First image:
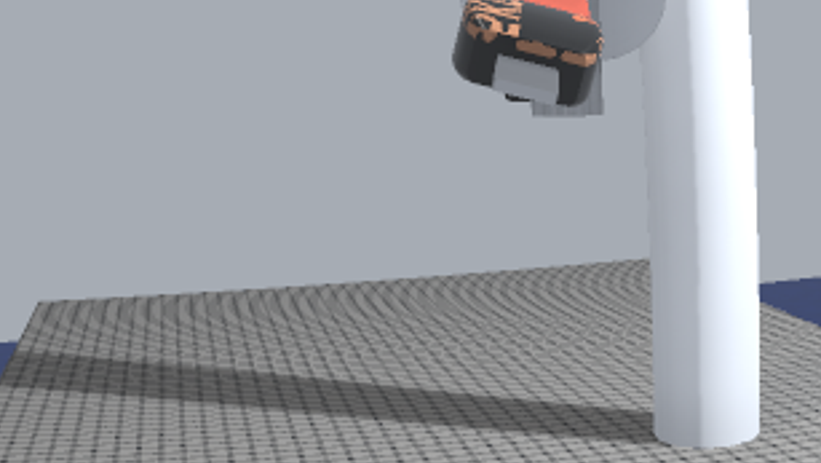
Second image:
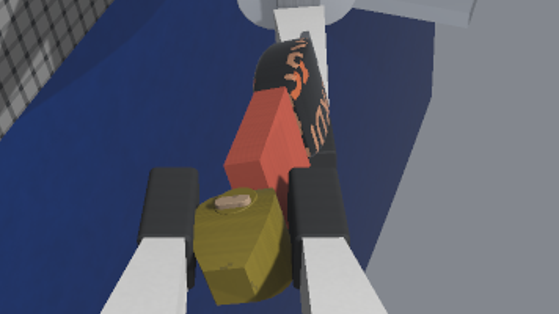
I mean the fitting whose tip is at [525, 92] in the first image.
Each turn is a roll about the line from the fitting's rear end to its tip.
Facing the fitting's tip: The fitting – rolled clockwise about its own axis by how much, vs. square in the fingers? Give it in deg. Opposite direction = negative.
+17
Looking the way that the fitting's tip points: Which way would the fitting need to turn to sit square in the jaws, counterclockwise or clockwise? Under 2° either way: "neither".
clockwise
